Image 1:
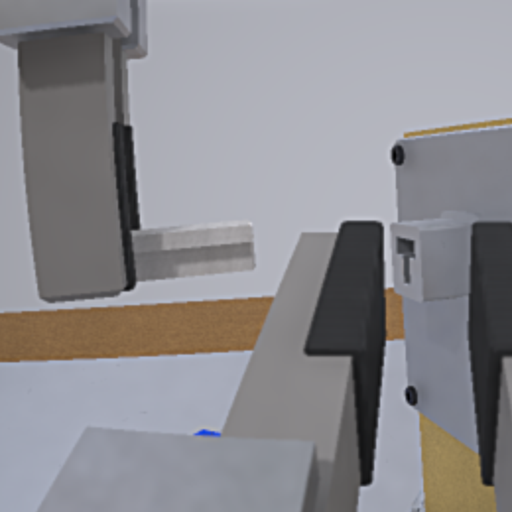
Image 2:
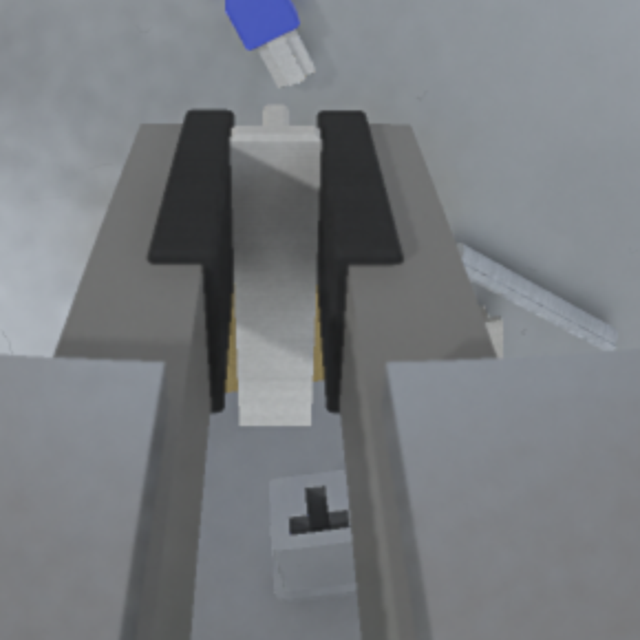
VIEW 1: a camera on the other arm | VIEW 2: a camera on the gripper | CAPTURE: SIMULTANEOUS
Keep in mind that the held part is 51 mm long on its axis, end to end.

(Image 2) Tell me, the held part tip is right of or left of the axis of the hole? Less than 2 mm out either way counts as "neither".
Left

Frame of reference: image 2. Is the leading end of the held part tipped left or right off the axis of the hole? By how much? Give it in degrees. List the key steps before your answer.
Leading end at (275, 405)
50 mm back along its center line: (275, 124)
If it were straight, that would be at (222, 129)
The difference has a component of 53.0 px right
At about 7.64 px/mm, that's 53.0 / 7.64 = 6.9 mm
Its rear end leans asin(6.9 / 50) = 8° that way, so its leading end points left
=> Left, 8 degrees

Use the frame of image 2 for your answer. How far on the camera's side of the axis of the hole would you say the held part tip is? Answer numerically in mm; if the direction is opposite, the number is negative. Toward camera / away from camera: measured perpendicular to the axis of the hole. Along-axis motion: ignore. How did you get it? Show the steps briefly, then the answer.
Image 2: leading end at (275, 405), hole at (317, 508)
Image 1: leading end at (253, 245), hole at (405, 261)
Let g be the gap along the axis, d the offset away from image 2's camera, and s the offset to the right in image 2
s ≈ -4.0 mm
In image 2 it looks 18.1 mm out along the axis: 0.61 g + 0.79 d + 0.02 s = 18.1
In image 1 it looks 35.5 mm out along the axis: 0.92 g + 0.03 d + 0.39 s = 35.5
Solving: g = 40.6 mm, d = -8.3 mm
=> 8.3

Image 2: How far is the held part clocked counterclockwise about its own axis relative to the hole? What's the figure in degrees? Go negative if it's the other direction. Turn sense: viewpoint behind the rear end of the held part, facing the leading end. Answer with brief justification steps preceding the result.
Across its leading end, its midline runs from (245, 404) to (305, 404)
Matched to the hole, that would run from (245, 405) to (305, 404)
So it's rolled about 2° clockwise
=> -2
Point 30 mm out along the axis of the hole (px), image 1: (295, 274)
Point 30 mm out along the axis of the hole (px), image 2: (299, 409)
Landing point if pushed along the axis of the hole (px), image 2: (303, 543)
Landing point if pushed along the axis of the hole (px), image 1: (409, 229)
